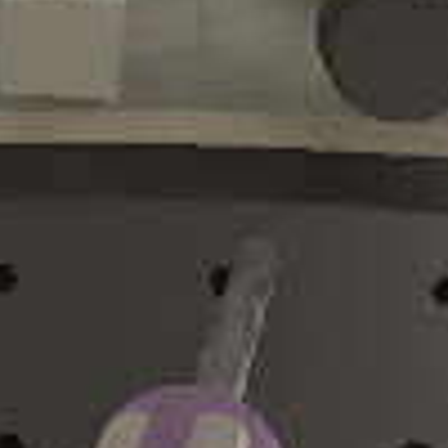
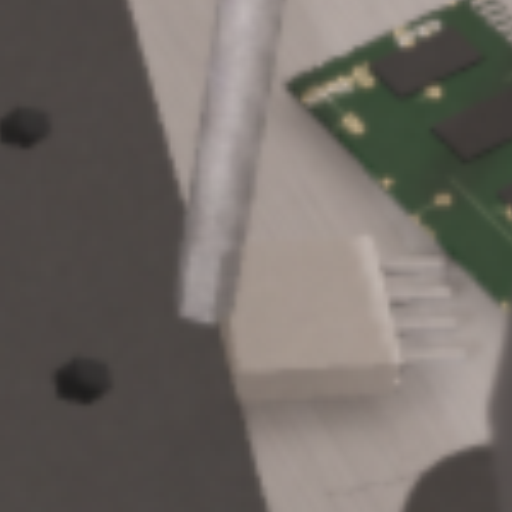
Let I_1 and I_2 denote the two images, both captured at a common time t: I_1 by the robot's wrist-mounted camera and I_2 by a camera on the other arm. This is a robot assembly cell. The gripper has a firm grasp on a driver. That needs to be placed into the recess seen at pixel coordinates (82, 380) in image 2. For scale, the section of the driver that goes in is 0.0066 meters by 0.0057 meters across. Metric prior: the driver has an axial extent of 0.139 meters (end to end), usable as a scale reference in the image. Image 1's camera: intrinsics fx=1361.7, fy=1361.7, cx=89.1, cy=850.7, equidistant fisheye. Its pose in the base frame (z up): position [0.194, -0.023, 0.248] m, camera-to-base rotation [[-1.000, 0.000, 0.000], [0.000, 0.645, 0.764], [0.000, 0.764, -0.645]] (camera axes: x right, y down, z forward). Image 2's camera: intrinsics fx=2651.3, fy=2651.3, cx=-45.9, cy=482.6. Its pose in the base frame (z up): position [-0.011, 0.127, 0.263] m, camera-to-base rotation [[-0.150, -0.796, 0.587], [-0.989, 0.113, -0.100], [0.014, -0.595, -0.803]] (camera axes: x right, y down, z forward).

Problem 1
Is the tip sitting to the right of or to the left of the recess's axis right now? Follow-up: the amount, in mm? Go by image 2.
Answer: Right, 13.8 mm

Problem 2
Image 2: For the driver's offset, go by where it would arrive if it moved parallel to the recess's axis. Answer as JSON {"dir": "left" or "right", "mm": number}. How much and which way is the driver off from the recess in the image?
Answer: {"dir": "right", "mm": 13.8}

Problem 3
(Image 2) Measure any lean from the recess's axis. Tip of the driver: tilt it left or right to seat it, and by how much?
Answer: Right by 10°

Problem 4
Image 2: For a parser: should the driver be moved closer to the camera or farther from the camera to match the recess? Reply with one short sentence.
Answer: It should be moved farther from the camera.

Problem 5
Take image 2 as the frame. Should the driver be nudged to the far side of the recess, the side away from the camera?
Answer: Yes

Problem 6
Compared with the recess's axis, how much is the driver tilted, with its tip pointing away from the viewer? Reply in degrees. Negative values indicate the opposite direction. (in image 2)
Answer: -14
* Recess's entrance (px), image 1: [227, 280]
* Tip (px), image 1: [259, 254]
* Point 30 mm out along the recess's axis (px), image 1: [241, 383]
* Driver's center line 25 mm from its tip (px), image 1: [241, 310]
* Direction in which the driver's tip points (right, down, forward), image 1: [0.21, -0.69, 0.69]
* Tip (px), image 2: [203, 308]
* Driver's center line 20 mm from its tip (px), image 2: [227, 152]
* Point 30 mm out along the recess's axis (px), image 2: [61, 202]
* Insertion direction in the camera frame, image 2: [0.11, 0.58, 0.81]
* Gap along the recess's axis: 12.6 mm
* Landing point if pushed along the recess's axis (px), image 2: [207, 379]
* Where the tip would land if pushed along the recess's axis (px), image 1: [252, 215]
